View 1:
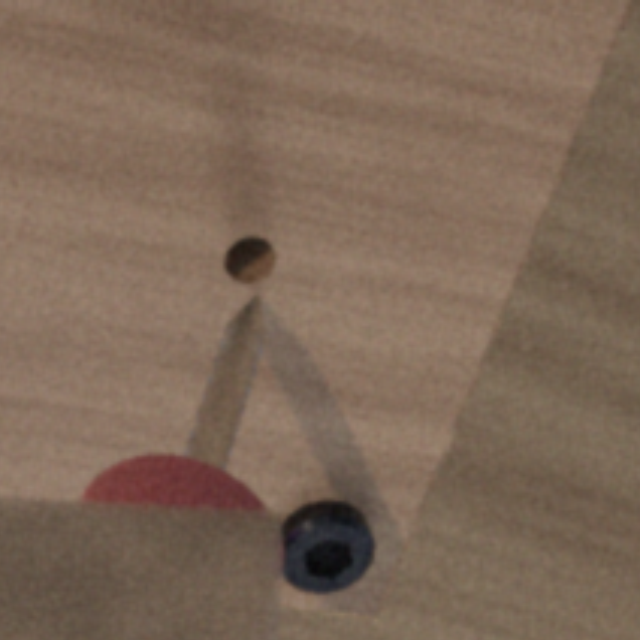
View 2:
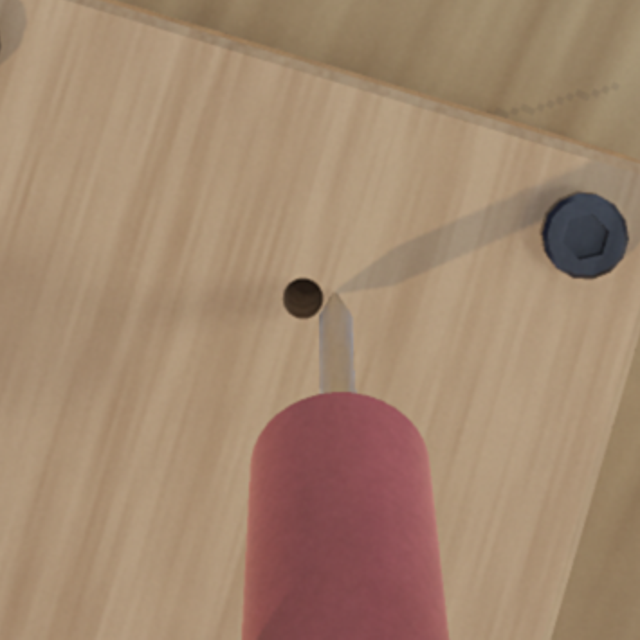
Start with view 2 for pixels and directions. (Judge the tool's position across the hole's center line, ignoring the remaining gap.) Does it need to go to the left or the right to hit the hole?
left
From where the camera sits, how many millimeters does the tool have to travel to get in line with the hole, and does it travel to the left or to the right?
2 mm, to the left
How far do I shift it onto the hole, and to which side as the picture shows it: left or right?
2 mm to the left
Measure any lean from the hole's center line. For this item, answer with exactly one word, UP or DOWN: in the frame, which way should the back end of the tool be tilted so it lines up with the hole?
UP
